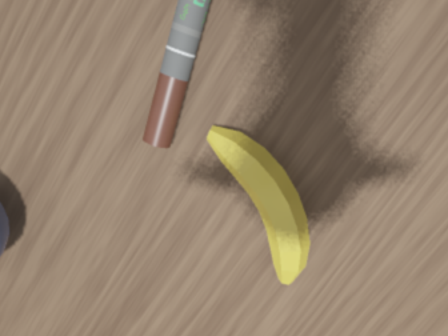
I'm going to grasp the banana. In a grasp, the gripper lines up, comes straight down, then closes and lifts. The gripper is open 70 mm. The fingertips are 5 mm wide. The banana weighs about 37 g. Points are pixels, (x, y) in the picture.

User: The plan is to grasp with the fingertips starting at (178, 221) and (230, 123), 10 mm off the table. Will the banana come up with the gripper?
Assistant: No.
